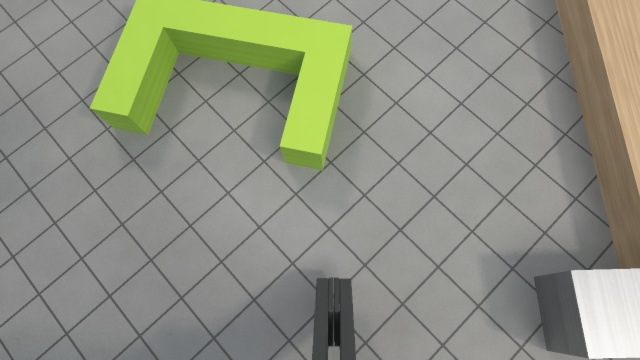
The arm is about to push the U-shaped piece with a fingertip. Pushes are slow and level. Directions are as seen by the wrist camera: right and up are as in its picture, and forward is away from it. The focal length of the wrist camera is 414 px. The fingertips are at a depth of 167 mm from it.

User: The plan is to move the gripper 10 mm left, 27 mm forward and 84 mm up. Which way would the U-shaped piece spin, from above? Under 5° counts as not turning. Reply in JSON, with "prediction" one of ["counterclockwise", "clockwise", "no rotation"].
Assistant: {"prediction": "counterclockwise"}
